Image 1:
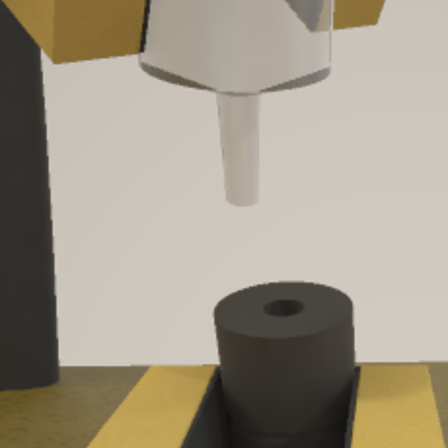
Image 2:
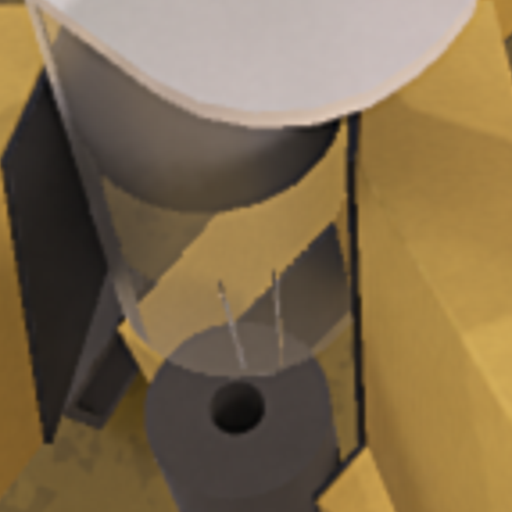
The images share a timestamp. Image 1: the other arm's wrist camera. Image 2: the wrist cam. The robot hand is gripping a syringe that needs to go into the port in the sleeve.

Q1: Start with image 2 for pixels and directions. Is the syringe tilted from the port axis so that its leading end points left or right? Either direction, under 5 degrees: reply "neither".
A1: neither
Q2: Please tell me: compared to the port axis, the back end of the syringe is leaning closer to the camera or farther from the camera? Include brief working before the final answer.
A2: Leading end at (262, 357)
30 mm back along its center line: (226, 173)
If it were straight, that would be at (225, 209)
The difference has a component of 34.8 px farther from the camera
At about 10.9 px/mm, that's 34.8 / 10.9 = 3.2 mm
Its back end leans asin(3.2 / 30) = 6° that way, so its leading end points closer to the camera
Answer: farther
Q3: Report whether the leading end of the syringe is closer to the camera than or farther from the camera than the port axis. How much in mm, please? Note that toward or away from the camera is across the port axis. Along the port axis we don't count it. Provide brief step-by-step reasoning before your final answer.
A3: Image 2: leading end at (262, 357), port at (237, 407)
Image 1: leading end at (242, 200), port at (283, 307)
Let g be the gap along the axis, d the offset away from image 2's camera, and s the offset to the right in image 2
s ≈ 3.6 mm
In image 2 it looks 3.8 mm out along the axis: 0.38 g + 0.92 d - 0.02 s = 3.8
In image 1 it looks 13.9 mm out along the axis: 0.92 g - 0.26 d - 0.3 s = 13.9
Solving: g = 15.6 mm, d = -2.3 mm
Answer: closer, 2.3 mm
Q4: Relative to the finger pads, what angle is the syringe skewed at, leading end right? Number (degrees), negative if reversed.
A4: 0
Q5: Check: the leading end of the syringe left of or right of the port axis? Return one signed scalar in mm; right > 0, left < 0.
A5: 3.6
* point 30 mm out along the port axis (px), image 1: (264, 77)
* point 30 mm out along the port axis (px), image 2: (199, 282)
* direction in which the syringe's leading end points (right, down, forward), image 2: [0.03, 0.60, 0.80]
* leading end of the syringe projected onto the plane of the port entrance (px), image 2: (277, 417)
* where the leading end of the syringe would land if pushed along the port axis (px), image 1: (254, 313)
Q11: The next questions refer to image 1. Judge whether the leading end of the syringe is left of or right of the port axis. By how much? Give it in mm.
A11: left, 4.1 mm
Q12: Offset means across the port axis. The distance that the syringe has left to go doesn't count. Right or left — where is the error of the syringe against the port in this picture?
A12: Left
